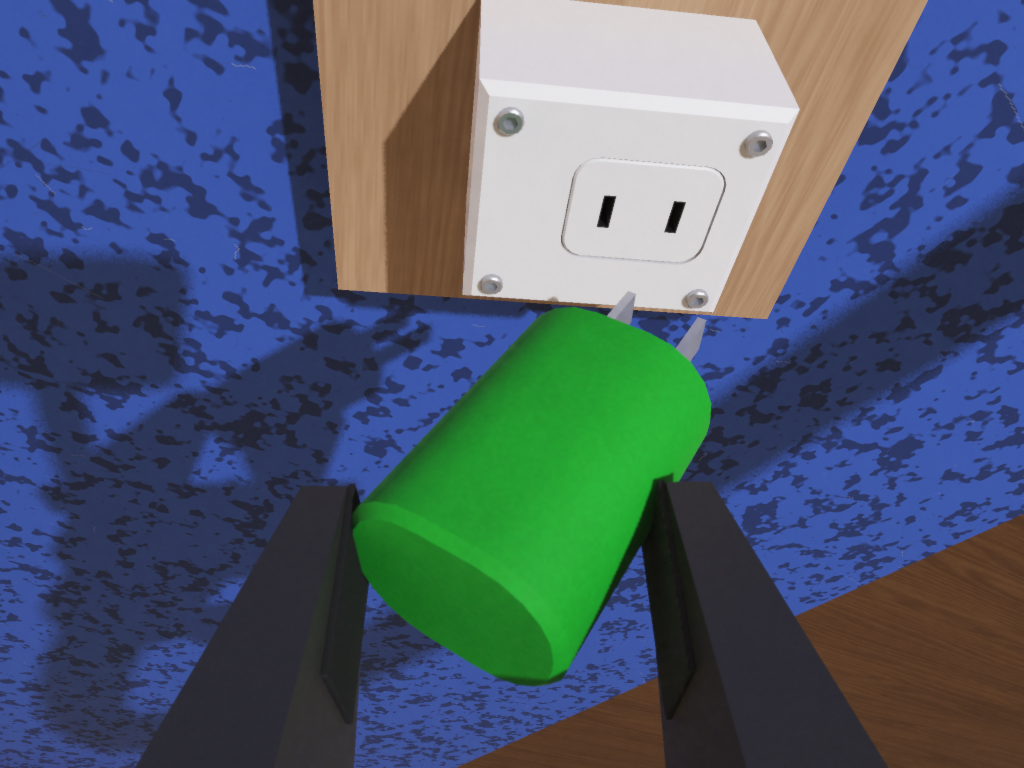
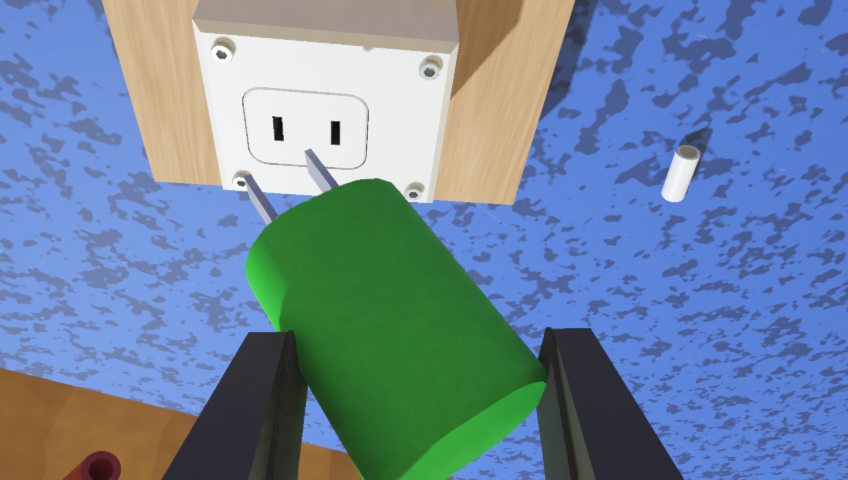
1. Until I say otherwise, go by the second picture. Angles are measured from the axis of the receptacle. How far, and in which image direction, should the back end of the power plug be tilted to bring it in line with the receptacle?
33° to the left

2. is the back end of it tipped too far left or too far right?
right

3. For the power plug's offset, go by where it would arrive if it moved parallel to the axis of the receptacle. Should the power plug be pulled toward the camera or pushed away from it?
pushed

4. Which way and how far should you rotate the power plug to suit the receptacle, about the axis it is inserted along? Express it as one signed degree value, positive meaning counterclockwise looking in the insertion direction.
-6°

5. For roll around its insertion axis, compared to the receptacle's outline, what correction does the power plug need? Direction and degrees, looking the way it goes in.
Clockwise 6°

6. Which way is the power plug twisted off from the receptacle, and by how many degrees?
Counterclockwise, 6°

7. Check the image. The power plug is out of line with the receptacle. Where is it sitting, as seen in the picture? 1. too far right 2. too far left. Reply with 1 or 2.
2

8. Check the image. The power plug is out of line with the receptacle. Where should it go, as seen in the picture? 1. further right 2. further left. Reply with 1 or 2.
1

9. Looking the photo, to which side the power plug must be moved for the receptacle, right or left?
Right
